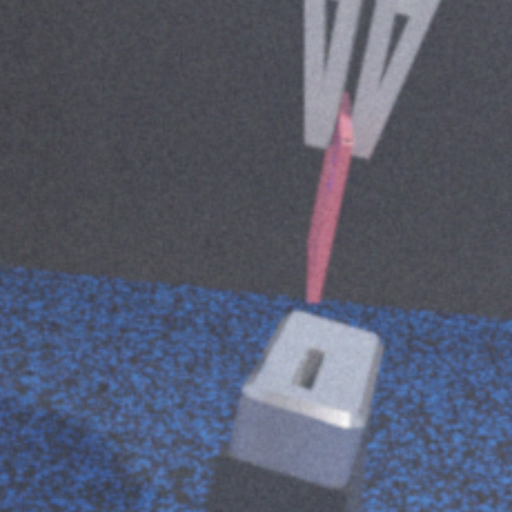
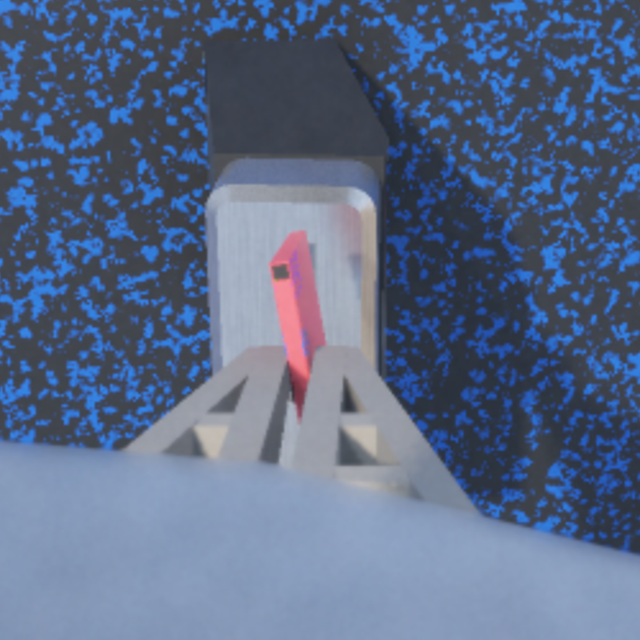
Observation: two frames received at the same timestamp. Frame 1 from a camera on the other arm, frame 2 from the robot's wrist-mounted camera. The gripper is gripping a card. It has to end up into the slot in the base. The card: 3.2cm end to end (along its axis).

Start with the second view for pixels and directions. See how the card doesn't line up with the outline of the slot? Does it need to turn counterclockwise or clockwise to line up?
clockwise
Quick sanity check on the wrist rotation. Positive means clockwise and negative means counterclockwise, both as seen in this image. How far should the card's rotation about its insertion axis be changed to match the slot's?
11°
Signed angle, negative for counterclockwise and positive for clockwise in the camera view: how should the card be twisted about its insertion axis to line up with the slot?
11°
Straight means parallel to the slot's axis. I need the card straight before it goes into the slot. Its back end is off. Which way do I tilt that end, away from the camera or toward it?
Away from the camera.
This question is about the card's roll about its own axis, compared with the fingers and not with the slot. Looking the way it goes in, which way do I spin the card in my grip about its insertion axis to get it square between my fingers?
Clockwise
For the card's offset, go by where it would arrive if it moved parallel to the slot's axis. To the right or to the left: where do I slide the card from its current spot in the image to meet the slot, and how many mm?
To the left, 1.6 mm
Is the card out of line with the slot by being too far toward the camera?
Yes
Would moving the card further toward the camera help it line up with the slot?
No
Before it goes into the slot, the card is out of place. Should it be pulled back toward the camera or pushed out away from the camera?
Pushed out
